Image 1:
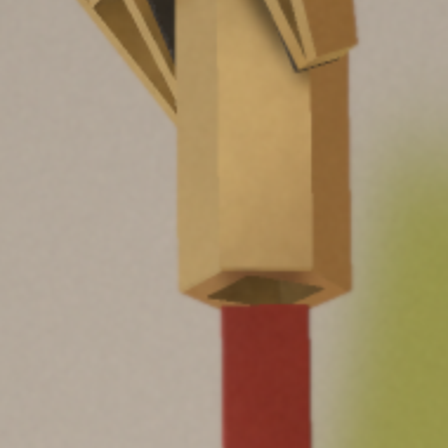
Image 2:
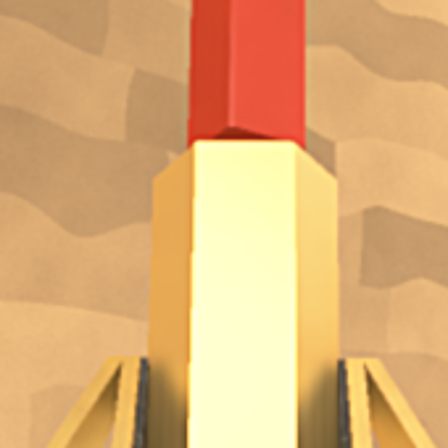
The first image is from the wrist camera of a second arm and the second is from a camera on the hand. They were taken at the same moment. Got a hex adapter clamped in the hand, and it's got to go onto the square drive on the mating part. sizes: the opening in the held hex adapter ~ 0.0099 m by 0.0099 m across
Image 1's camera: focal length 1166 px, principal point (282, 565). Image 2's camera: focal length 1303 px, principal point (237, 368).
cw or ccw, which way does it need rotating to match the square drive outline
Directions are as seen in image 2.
cw
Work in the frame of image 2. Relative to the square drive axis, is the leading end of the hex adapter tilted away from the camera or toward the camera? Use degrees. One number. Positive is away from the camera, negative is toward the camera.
0
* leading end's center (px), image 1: (265, 292)
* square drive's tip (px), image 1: (265, 316)
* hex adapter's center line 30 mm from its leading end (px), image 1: (261, 25)
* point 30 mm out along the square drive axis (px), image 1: (262, 48)
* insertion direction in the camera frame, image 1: [0.01, 1.00, -0.05]
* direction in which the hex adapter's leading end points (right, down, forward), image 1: [0.01, 1.00, -0.05]
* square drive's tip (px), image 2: (245, 154)
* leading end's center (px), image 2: (245, 177)
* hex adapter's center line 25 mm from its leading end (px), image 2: (242, 407)
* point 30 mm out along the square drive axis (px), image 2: (242, 430)
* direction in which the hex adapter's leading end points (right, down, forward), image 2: [0.01, -0.95, 0.30]
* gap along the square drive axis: 2.6 mm
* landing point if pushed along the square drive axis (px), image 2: (245, 154)
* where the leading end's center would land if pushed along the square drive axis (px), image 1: (265, 316)
